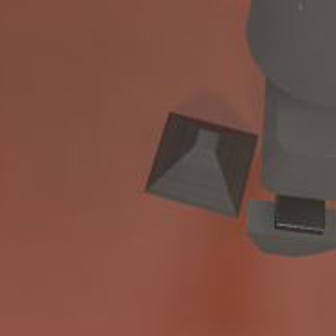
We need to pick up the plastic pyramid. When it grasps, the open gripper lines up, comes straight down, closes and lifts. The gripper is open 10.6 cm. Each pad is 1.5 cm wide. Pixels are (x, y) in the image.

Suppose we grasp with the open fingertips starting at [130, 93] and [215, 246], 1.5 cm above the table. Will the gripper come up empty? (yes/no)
yes
